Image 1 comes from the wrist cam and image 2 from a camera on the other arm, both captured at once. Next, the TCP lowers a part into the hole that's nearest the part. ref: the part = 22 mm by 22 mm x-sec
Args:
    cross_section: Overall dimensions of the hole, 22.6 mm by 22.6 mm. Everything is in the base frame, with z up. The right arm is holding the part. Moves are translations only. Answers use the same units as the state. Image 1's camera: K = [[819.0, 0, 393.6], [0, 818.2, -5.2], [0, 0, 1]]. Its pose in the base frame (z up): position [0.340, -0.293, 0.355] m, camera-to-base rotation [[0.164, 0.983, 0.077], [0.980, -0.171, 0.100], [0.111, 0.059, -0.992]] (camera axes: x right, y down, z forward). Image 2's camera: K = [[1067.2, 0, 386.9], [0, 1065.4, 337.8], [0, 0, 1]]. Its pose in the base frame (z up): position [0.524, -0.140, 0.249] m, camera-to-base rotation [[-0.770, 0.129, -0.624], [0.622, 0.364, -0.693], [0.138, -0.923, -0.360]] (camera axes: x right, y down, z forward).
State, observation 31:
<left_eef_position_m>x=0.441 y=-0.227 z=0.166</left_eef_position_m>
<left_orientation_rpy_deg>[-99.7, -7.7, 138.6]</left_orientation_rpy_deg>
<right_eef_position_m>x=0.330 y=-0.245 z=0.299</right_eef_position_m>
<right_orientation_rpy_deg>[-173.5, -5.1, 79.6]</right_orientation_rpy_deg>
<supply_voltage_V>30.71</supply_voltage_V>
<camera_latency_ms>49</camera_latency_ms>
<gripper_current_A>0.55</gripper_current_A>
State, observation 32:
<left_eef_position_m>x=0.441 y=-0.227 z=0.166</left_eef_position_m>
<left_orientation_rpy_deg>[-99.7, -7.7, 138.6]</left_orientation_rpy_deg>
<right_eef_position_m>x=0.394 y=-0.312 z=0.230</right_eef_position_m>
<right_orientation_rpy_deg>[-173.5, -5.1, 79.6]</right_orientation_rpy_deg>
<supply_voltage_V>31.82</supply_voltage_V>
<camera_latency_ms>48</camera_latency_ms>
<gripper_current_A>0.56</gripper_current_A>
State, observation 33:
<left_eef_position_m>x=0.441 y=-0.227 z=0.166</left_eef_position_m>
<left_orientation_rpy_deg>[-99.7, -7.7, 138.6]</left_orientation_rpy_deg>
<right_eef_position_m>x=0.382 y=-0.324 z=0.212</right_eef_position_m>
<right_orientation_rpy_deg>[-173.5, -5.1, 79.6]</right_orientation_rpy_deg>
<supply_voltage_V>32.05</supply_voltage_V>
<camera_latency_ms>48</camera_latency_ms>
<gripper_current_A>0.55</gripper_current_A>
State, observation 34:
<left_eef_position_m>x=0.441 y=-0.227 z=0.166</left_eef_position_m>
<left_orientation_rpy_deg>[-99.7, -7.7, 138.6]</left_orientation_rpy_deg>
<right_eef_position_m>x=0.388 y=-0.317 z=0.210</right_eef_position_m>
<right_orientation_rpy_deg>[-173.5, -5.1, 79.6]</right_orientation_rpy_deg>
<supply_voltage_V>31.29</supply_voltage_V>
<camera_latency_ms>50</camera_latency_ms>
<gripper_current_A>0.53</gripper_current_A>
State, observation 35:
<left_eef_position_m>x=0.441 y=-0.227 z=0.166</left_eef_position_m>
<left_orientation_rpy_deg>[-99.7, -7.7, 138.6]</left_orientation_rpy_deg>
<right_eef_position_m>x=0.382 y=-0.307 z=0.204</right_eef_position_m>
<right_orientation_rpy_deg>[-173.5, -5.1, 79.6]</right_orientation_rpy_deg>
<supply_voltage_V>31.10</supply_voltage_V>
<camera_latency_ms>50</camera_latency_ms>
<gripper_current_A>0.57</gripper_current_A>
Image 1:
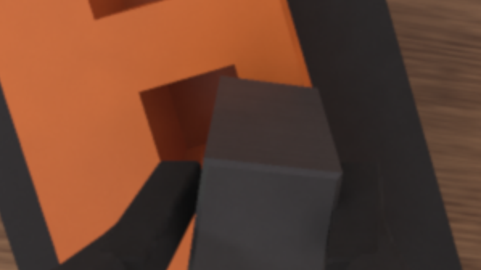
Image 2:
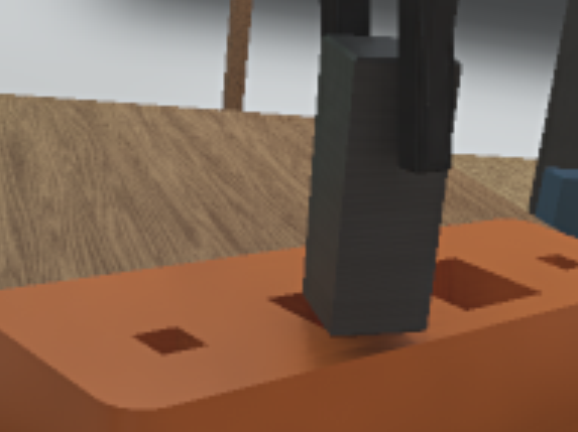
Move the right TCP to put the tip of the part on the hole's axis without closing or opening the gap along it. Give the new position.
x=0.379 y=-0.321 z=0.204
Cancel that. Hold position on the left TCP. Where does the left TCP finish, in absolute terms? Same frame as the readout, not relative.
x=0.441 y=-0.227 z=0.166
